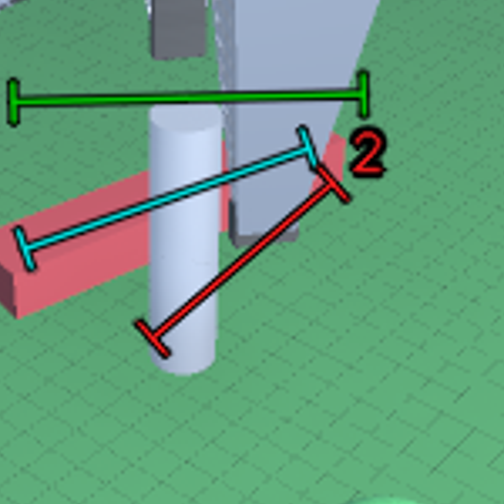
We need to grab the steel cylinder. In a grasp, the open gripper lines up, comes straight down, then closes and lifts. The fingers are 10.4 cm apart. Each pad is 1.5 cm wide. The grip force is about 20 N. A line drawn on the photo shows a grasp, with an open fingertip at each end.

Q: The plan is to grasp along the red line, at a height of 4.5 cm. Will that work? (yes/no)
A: no
